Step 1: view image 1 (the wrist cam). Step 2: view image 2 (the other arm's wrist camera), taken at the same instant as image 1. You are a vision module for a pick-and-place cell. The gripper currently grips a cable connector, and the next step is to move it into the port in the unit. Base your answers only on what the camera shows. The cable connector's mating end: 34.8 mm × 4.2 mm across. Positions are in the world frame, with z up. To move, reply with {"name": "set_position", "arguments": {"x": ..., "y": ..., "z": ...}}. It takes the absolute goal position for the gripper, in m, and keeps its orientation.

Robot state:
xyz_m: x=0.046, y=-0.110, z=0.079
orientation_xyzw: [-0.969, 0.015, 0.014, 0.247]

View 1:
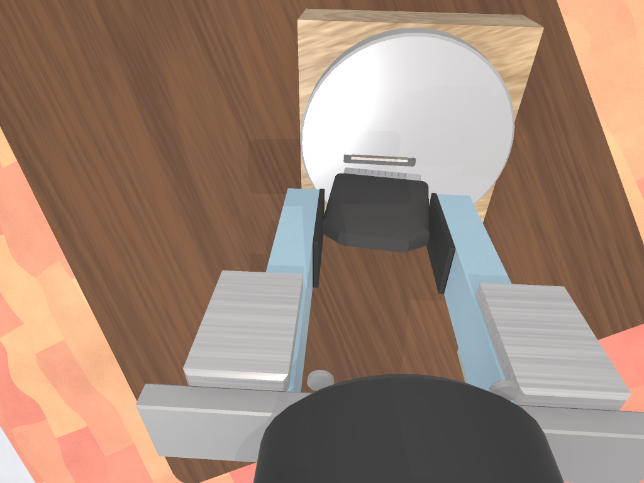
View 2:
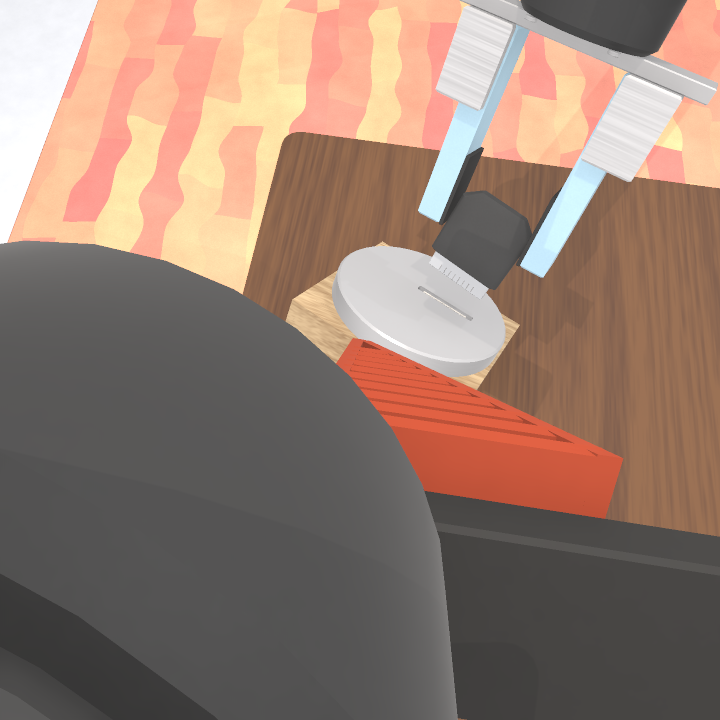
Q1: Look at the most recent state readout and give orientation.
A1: [-0.969, 0.015, 0.014, 0.247]
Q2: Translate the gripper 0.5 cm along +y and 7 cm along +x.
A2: {"name": "set_position", "arguments": {"x": 0.116, "y": -0.105, "z": 0.079}}
